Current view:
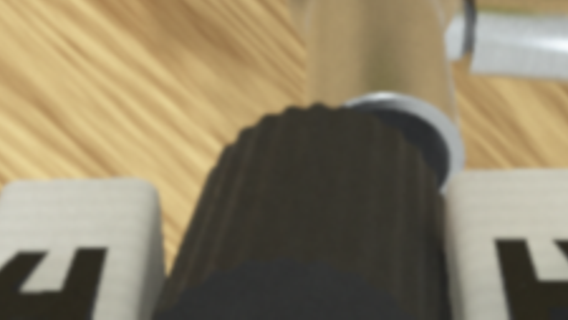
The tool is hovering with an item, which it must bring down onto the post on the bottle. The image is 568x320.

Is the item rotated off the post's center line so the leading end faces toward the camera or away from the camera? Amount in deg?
away, 16°

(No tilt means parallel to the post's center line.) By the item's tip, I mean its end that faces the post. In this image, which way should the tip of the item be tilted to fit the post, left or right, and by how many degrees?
Left, 4 degrees

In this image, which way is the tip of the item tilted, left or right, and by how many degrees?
Right, 4 degrees

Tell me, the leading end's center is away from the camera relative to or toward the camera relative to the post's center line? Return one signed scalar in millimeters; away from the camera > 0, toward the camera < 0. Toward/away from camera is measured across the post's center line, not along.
-2.5

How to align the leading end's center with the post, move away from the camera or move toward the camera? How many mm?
away, 2.5 mm
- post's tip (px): (384, 163)
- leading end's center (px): (322, 224)
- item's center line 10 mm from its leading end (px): (310, 298)
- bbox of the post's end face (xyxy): [303, 95, 465, 227]
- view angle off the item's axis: 28°
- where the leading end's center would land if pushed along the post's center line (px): (322, 140)
